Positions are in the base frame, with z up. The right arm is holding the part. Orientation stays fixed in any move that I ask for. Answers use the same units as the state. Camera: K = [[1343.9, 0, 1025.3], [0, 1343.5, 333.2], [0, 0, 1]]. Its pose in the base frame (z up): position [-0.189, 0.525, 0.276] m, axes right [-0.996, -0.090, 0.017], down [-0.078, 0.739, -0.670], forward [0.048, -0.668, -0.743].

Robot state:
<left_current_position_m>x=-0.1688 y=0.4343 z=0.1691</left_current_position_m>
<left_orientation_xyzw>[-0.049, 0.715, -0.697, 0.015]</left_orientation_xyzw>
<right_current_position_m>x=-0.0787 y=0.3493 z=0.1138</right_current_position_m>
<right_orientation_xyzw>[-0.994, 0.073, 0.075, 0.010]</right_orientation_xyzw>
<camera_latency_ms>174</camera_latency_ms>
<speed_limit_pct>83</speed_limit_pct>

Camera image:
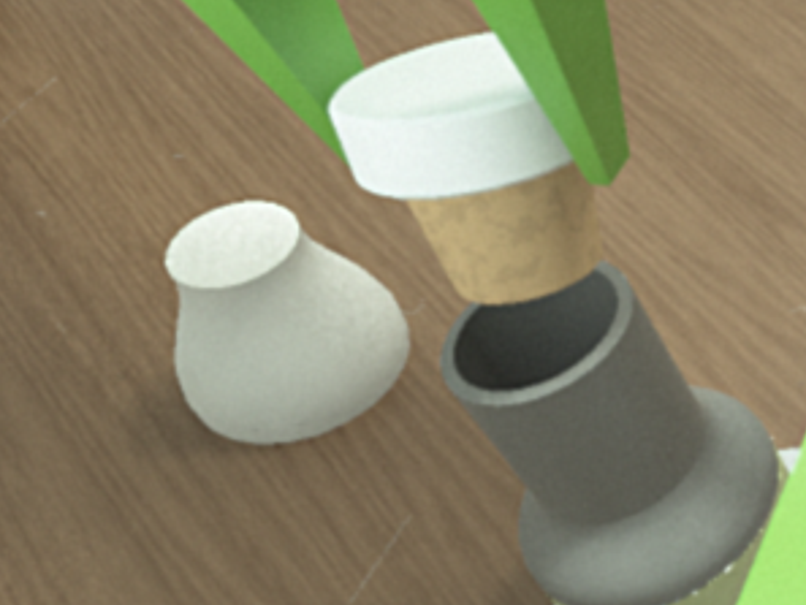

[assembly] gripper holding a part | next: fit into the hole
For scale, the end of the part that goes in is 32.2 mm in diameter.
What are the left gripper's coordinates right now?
x=-0.1688 y=0.4343 z=0.1691
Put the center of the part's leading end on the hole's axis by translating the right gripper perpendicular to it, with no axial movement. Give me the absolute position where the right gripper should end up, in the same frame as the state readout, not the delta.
x=-0.0779 y=0.3560 z=0.1136
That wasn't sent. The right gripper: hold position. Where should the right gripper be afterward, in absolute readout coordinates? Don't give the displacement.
x=-0.0787 y=0.3493 z=0.1138
